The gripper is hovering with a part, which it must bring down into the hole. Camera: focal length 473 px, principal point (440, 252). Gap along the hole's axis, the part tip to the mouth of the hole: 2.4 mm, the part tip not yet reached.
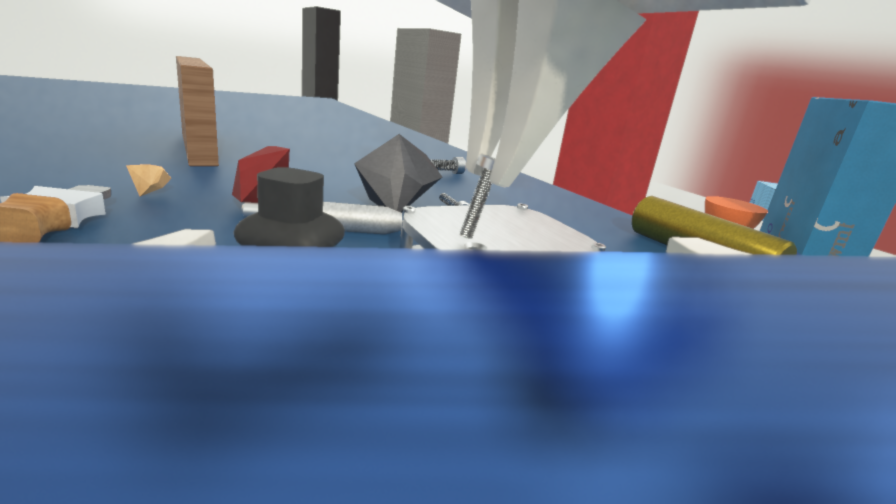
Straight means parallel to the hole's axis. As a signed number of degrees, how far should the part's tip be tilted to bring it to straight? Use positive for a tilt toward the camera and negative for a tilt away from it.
-7°
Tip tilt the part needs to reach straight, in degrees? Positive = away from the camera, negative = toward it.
+7°
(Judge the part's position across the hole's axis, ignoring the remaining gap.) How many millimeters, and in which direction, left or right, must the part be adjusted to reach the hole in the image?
3.8 mm, right
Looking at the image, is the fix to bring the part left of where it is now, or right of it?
The fix is to bring it right.
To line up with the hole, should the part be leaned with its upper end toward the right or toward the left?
Its upper end should be leaned toward the left.
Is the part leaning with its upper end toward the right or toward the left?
Its upper end is leaning toward the right.
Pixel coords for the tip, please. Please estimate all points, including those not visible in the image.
(465, 236)
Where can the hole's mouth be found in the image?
(475, 246)
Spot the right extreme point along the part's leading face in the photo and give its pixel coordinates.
(472, 238)
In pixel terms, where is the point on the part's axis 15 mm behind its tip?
(481, 193)
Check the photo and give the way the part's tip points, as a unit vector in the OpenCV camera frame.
[-0.32, 0.91, 0.26]
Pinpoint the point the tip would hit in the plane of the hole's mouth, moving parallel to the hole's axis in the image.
(464, 243)
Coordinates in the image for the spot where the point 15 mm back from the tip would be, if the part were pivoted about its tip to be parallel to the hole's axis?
(471, 192)
